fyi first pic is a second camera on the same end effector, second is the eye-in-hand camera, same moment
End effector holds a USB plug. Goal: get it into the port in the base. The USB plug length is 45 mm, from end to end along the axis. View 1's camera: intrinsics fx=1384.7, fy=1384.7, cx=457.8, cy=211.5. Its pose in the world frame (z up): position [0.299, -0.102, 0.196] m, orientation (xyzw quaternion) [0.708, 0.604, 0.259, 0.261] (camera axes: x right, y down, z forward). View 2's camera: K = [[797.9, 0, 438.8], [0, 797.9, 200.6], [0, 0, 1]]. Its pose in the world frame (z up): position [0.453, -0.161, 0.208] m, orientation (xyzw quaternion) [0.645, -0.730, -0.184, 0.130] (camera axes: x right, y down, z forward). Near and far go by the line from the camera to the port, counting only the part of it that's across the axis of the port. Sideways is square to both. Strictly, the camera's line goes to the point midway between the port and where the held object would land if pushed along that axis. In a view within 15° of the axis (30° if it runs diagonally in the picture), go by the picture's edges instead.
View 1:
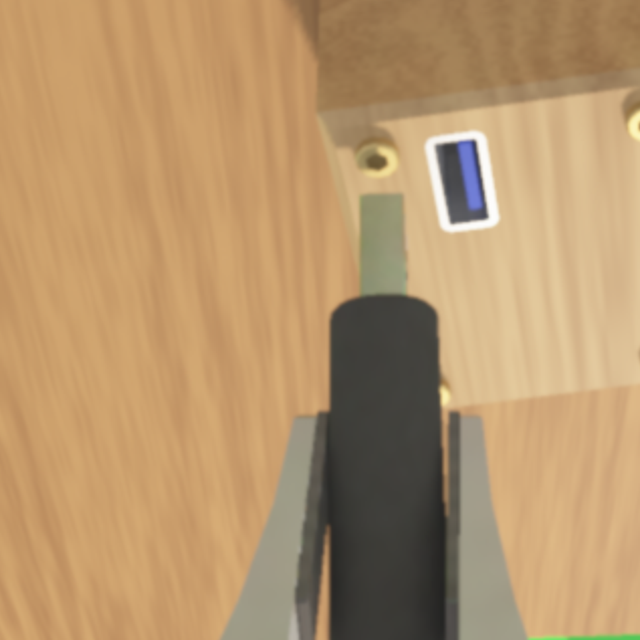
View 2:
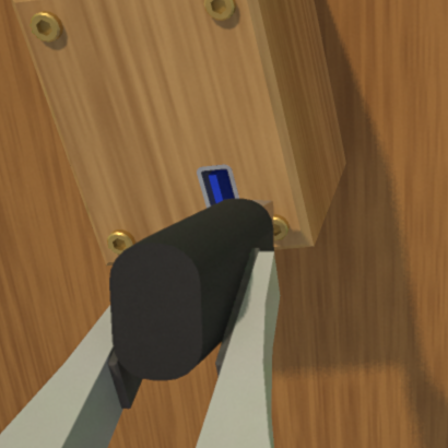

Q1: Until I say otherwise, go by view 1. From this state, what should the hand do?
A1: Tilt the USB plug's tail end 18 degrees to the near side, pivoting on its leading end. Turn it 7 degrees counterclockwise, as seen from its tail end. Move the USB plug 8 mm right and 2 mm to the far side. Then push it straight in.
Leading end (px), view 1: (383, 221)
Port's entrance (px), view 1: (462, 182)
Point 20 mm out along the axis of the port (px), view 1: (473, 319)
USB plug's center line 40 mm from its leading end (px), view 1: (389, 616)
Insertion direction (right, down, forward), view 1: [-0.05, -0.68, 0.73]
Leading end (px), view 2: (260, 235)
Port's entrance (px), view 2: (222, 201)
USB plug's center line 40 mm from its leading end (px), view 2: (173, 300)
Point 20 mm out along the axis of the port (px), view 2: (184, 259)
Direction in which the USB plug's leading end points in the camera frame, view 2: [0.04, -0.15, 0.99]
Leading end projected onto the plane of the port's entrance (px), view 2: (272, 214)
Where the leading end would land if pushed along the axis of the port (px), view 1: (382, 170)
